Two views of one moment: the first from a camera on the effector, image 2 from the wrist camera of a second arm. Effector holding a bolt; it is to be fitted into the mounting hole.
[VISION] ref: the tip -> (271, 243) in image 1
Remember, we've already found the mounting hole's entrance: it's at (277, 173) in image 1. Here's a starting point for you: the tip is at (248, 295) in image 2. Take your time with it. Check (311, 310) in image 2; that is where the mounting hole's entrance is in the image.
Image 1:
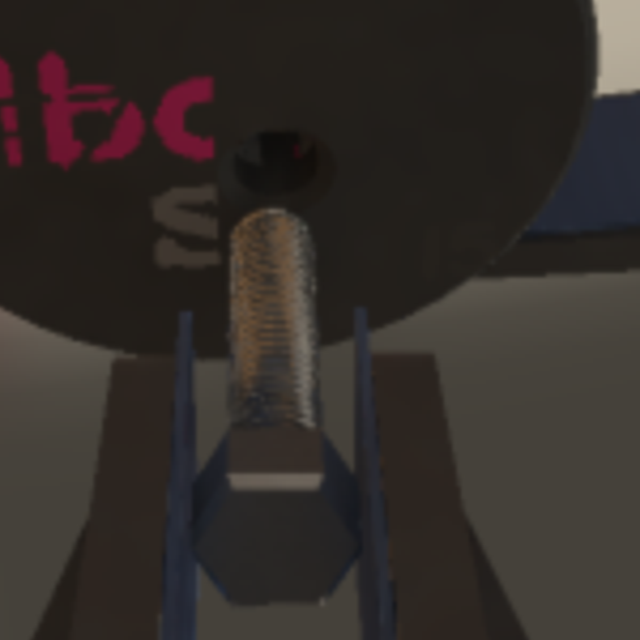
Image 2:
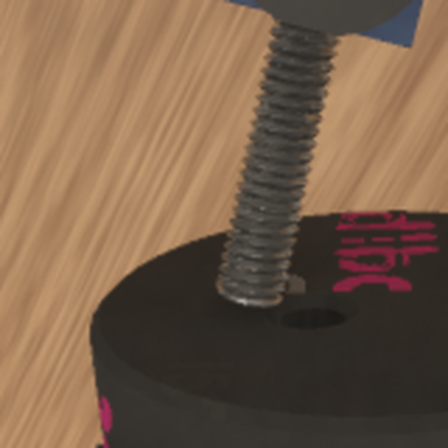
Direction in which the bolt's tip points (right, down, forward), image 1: [0.00, -0.52, 0.86]
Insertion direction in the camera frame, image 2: [0.03, 0.87, 0.49]
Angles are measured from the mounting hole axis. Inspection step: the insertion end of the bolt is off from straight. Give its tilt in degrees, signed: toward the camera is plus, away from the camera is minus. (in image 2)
3°
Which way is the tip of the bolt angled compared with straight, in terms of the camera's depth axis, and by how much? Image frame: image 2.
Toward the camera, 3°
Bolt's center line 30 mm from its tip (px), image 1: (275, 476)
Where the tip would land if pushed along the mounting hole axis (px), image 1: (270, 231)
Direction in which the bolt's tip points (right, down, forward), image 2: [-0.24, 0.88, 0.42]
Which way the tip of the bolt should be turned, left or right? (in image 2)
It should be turned to the right.
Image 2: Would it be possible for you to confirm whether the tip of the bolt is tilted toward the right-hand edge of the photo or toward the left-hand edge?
It is tilted toward the left-hand edge.
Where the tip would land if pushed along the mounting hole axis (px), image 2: (249, 309)
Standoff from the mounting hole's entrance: 1 mm
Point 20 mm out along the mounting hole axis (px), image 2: (300, 77)
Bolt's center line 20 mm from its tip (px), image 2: (298, 65)
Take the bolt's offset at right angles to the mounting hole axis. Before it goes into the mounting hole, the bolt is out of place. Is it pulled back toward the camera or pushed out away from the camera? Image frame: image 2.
Pushed out
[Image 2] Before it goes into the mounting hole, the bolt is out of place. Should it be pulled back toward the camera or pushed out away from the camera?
Pulled back
